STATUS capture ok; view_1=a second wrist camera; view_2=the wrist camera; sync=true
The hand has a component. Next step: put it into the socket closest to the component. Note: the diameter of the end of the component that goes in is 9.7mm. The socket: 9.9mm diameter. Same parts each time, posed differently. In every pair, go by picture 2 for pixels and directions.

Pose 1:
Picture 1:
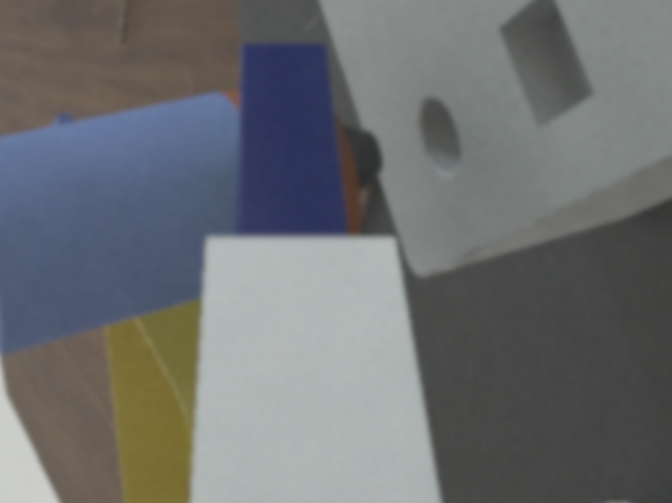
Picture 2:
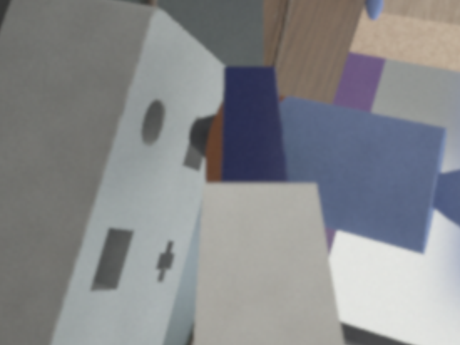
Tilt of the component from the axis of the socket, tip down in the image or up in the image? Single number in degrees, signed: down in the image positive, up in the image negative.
0

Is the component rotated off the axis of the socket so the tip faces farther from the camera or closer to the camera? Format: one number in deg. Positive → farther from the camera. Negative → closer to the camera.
0

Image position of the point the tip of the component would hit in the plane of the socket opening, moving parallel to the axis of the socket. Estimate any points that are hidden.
[153, 122]

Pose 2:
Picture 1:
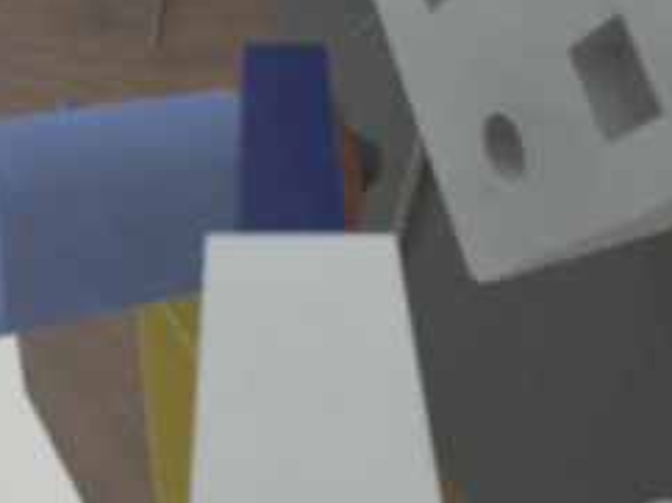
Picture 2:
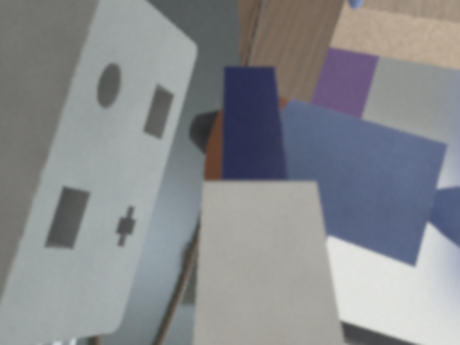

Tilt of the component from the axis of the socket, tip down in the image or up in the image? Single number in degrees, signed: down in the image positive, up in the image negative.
-5

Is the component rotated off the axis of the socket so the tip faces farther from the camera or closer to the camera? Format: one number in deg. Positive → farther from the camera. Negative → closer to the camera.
-2

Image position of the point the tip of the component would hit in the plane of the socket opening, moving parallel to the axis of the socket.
[108, 106]

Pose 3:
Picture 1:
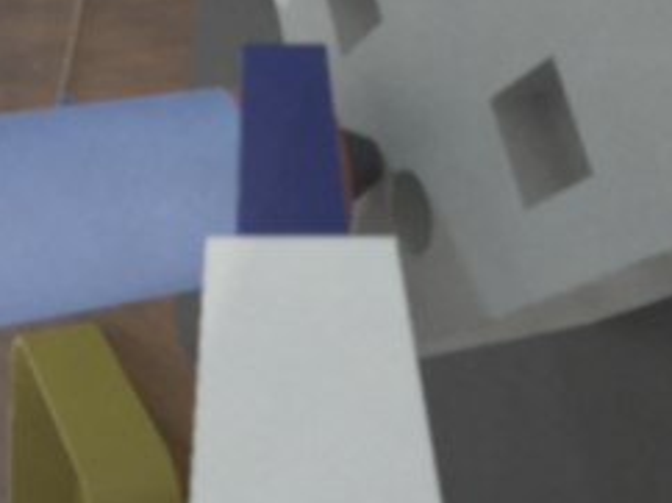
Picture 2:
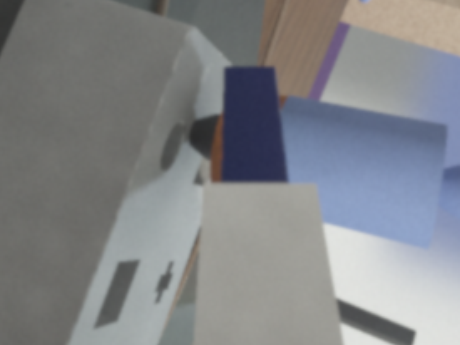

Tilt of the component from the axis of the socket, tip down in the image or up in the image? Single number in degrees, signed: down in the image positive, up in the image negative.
7

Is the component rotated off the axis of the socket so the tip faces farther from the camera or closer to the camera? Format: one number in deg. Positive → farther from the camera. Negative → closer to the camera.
0

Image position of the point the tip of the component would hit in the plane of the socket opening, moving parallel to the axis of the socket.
[191, 131]

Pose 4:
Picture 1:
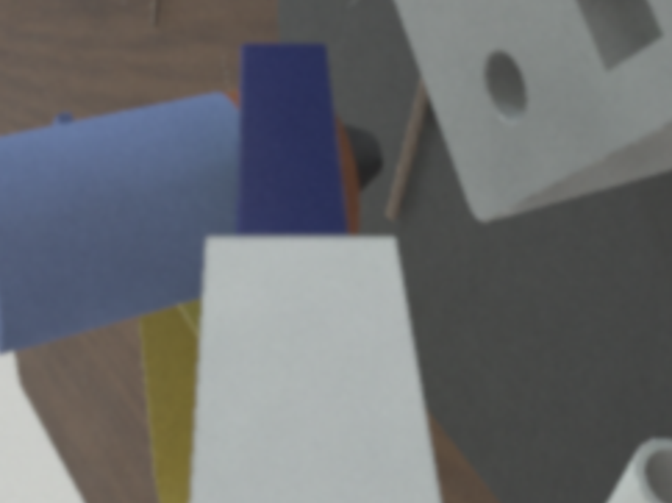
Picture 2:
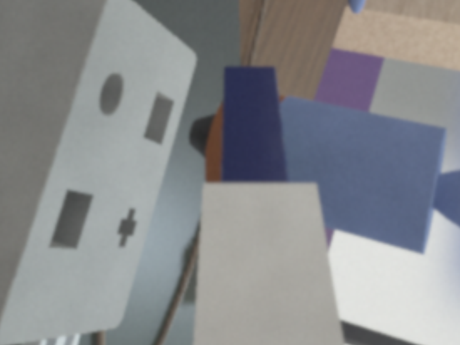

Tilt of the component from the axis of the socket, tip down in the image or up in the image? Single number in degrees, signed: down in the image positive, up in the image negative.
0

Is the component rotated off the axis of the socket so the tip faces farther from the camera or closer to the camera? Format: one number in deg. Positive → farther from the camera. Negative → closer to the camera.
0

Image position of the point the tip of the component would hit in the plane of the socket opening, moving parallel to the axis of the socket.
[95, 108]

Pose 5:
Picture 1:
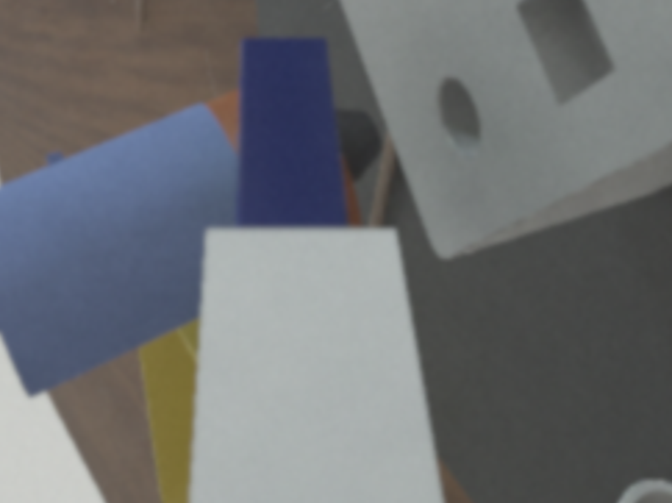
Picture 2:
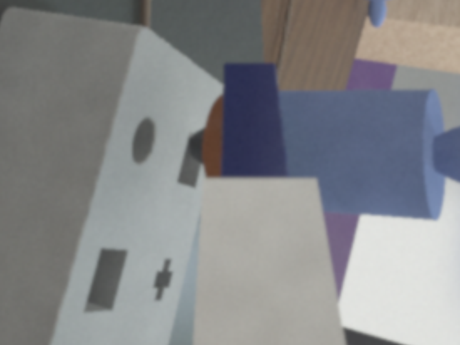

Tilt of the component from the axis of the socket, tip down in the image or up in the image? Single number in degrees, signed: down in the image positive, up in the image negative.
9

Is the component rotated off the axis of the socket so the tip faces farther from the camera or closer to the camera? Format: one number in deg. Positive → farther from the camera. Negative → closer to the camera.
6

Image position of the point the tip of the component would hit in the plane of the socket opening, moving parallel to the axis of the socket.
[148, 135]
